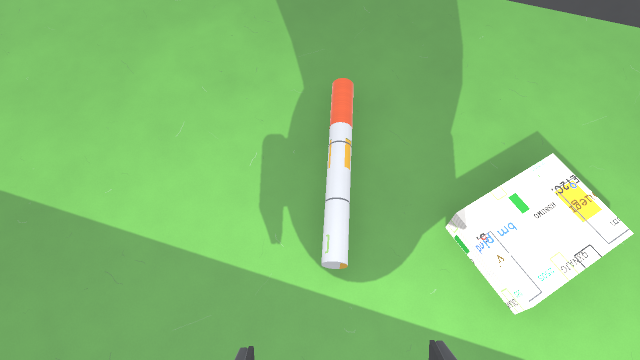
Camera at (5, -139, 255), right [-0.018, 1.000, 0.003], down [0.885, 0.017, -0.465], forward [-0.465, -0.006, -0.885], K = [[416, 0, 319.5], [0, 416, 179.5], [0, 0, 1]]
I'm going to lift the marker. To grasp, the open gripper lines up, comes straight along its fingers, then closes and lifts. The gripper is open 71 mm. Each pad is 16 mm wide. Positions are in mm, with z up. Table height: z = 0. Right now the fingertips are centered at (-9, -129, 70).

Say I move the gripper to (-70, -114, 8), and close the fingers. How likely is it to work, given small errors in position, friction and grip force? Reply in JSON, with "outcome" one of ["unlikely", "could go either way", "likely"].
{"outcome": "likely"}

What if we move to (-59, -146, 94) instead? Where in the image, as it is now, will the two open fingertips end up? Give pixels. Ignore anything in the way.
(217, 226) and (388, 221)

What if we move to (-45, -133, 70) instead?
(254, 275) and (412, 270)
